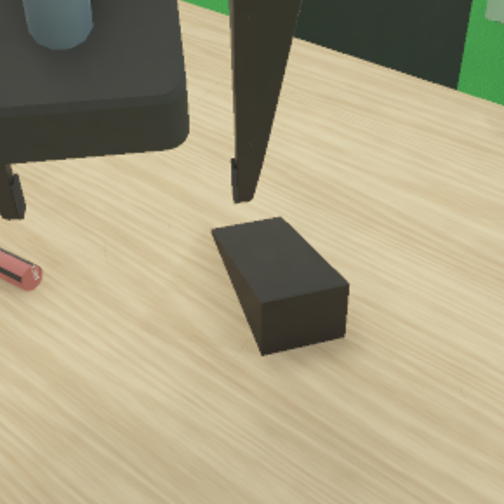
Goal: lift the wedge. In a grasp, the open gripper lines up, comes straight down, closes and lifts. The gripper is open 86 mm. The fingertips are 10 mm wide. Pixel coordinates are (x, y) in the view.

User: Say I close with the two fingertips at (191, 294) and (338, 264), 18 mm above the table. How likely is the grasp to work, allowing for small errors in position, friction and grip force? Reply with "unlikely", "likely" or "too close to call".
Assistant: likely
